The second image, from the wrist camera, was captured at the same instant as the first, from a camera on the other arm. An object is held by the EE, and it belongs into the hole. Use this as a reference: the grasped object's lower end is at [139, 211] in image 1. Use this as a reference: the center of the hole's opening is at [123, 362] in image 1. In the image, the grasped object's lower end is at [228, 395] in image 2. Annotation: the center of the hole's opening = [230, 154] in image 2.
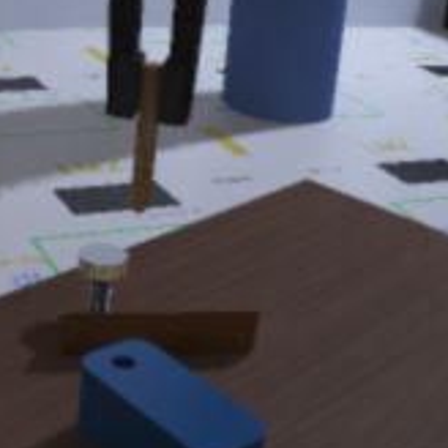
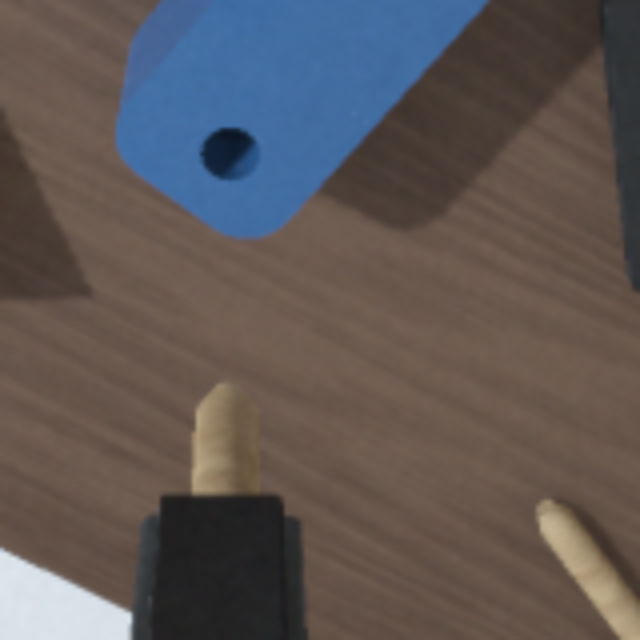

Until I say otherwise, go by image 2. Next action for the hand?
It's lined up and straight, so slide it straight in.
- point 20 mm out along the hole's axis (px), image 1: [129, 306]
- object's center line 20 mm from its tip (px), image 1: [145, 145]
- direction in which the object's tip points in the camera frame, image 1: [-0.03, 0.91, 0.42]
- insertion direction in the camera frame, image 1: [-0.02, 0.91, 0.42]
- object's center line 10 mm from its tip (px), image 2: [226, 461]
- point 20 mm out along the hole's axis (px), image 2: [229, 232]
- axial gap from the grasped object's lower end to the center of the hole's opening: 51 mm
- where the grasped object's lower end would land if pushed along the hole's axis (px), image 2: [230, 154]
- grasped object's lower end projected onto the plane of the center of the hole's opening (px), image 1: [123, 362]
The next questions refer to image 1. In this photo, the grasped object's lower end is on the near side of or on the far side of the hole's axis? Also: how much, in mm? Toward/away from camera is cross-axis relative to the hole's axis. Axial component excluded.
0 mm
